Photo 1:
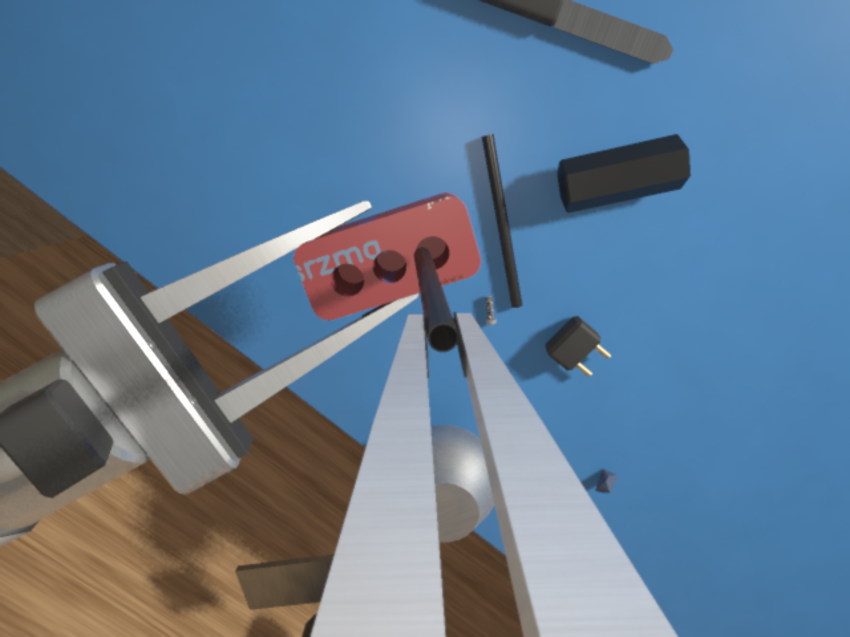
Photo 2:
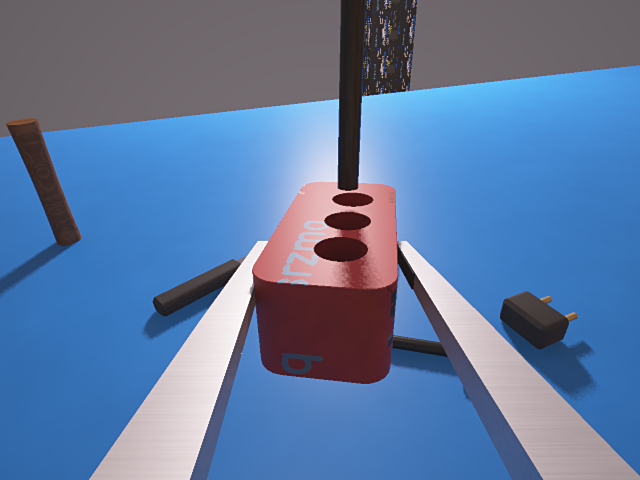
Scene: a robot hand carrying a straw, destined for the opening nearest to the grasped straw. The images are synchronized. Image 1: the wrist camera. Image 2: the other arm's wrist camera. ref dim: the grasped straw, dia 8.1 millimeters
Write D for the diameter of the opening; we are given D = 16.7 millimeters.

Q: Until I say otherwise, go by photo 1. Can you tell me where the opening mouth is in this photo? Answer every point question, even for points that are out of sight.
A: (432, 253)
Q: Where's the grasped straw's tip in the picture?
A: (422, 255)
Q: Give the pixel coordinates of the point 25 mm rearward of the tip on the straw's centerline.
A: (424, 265)
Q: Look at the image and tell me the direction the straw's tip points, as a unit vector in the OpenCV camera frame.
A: [-0.05, -0.29, 0.96]
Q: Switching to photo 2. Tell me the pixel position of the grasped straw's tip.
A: (347, 187)
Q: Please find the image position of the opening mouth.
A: (352, 199)
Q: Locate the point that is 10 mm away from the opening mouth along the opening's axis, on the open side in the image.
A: (353, 175)
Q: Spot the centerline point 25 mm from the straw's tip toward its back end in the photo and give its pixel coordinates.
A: (349, 121)
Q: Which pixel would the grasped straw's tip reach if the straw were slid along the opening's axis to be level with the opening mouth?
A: (347, 203)
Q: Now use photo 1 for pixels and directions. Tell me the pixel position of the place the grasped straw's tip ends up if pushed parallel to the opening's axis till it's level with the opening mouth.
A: (421, 253)
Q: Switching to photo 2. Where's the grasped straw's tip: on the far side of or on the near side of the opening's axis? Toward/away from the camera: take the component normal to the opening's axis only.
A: near side
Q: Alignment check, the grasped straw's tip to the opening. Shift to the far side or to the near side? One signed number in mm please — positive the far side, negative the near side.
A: 4.8
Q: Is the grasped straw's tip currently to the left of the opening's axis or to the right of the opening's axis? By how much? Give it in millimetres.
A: 2.0 mm left
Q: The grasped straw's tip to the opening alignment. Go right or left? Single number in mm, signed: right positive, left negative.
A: 2.0
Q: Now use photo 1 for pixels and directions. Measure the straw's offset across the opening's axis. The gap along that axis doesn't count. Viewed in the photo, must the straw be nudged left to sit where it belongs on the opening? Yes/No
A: No
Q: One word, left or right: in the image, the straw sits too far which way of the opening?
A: left
